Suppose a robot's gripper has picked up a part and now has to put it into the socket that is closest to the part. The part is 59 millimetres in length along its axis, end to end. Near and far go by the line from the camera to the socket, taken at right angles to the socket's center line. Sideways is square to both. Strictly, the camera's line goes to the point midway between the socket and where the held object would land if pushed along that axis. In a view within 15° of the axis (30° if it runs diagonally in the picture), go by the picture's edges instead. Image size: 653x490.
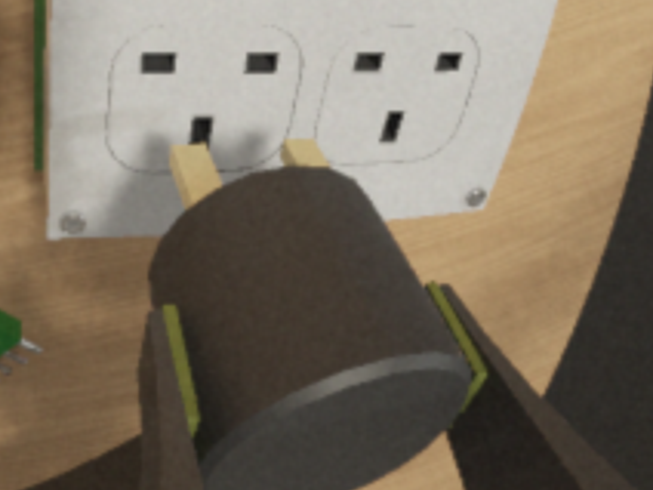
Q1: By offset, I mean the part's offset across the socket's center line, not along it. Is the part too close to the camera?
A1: No.
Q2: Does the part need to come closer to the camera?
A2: Yes.
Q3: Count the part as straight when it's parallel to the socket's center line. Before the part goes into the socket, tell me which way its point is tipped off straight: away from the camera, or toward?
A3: Toward
